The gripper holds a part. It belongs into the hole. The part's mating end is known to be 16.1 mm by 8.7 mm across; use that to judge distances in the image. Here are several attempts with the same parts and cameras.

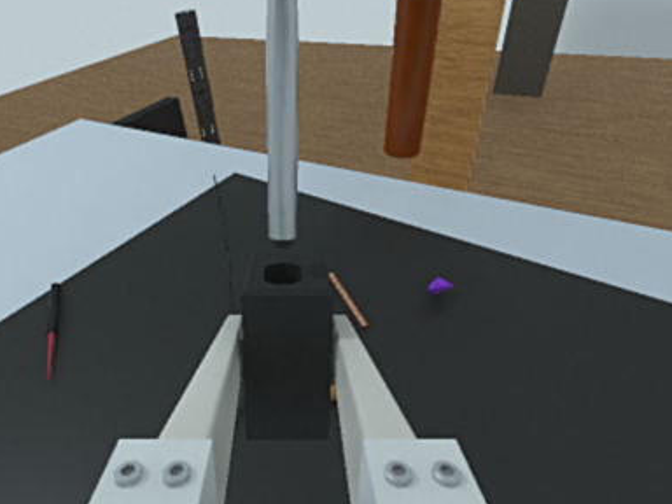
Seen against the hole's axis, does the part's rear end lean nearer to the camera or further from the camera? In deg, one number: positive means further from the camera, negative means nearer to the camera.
0

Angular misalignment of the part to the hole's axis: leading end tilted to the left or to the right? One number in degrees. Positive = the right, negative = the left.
0

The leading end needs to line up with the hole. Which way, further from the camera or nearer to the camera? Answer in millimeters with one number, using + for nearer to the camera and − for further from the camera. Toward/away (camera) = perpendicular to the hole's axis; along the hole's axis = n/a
0.0

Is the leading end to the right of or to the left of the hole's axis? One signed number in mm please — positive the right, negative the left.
0.0

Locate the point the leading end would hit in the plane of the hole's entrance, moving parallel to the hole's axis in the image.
[283, 273]

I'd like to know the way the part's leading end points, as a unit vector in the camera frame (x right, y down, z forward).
[0.00, 0.96, 0.29]

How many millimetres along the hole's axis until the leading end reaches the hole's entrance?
9.3 mm

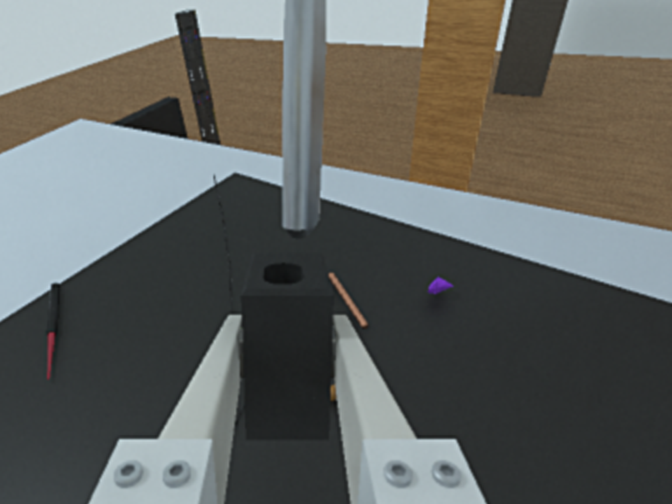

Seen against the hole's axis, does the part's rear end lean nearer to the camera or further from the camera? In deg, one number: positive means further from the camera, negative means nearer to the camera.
-6

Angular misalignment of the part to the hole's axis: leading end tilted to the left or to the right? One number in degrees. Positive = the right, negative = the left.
0

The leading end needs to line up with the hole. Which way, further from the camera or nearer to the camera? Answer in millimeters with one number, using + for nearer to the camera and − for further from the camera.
5.1

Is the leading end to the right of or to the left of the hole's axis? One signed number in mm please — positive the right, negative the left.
5.7

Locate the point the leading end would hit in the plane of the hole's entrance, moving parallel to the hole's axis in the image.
[300, 267]

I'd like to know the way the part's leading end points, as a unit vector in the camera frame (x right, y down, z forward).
[-0.01, 0.92, 0.39]

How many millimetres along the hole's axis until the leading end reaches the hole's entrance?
11.7 mm
